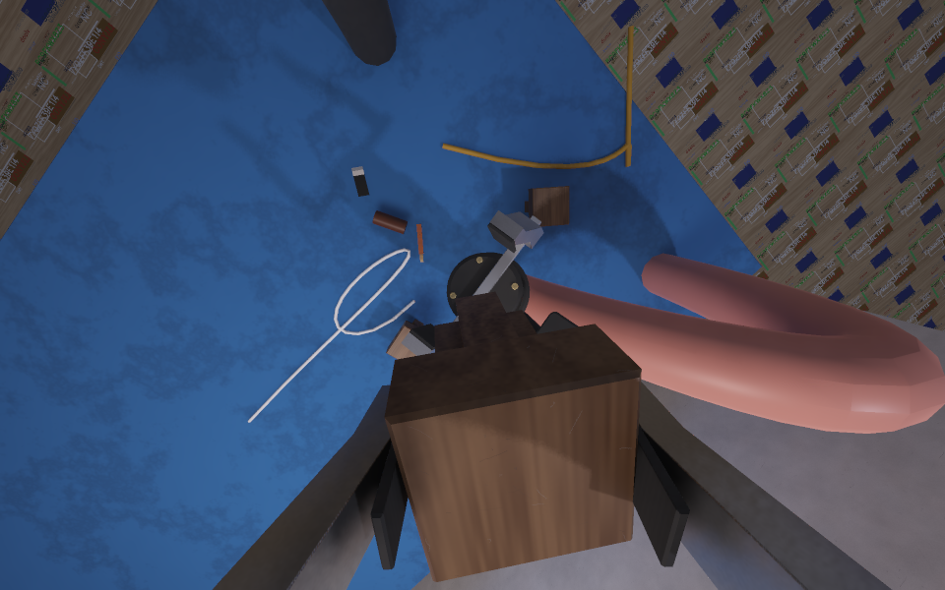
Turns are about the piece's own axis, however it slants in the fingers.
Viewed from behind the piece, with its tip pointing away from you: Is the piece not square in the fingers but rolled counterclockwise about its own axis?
Yes
